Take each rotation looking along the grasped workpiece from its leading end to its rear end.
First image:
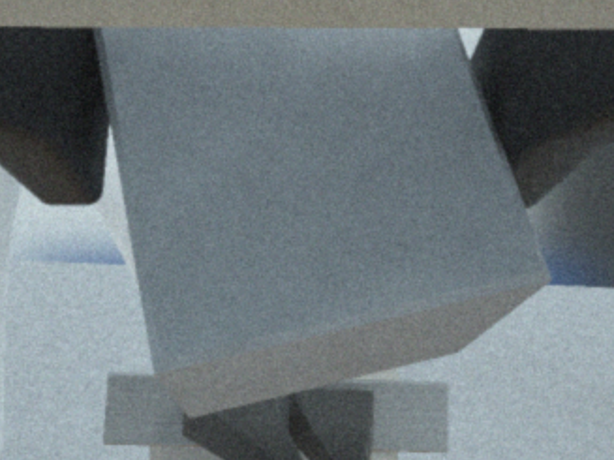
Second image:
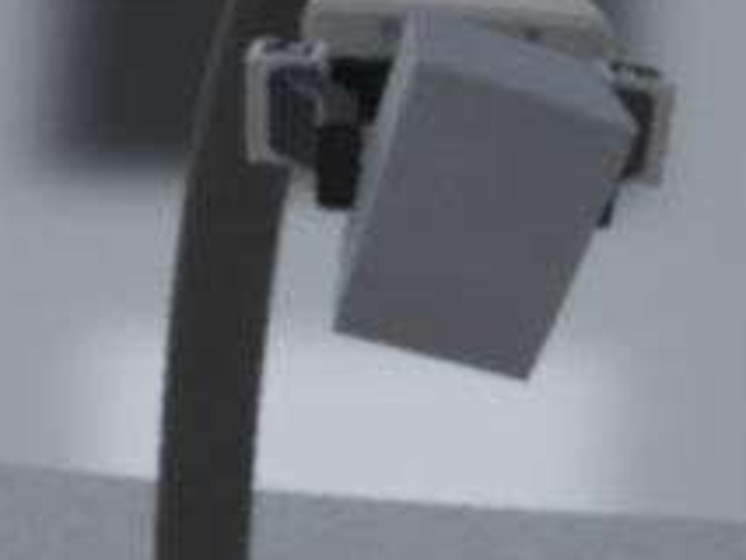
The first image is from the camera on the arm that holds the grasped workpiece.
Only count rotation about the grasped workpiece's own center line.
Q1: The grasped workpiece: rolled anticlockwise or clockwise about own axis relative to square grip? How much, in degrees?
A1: Clockwise, 14°
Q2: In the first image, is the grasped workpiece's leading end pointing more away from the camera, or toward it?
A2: Away
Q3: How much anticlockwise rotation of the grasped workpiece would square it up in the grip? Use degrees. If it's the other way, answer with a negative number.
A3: 14
